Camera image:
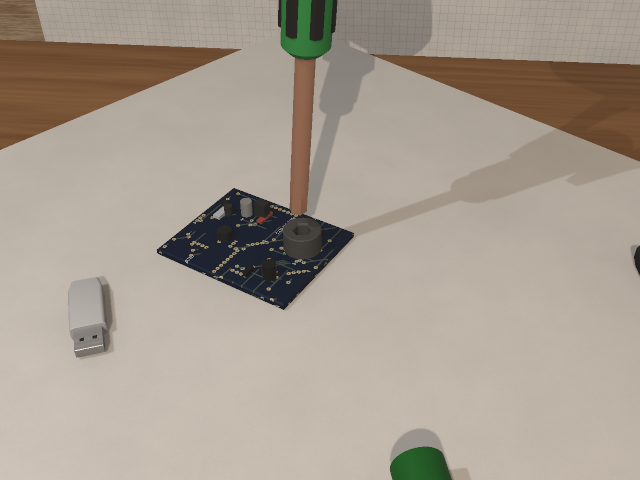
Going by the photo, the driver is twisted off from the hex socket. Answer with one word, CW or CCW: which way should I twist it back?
CCW
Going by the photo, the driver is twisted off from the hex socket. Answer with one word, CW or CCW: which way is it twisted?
CW
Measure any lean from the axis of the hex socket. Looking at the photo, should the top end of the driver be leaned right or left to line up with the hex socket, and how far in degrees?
Left, 4°
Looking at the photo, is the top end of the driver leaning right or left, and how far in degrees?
Right, 4°
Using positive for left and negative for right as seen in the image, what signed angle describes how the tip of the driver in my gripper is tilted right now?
4°
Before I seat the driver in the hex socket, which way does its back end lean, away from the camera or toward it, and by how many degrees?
Toward the camera, by 3 degrees.
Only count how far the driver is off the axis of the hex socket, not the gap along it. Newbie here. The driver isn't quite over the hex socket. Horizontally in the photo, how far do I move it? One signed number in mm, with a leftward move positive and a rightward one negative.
-1.5 mm
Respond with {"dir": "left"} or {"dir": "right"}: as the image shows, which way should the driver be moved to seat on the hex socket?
{"dir": "right"}
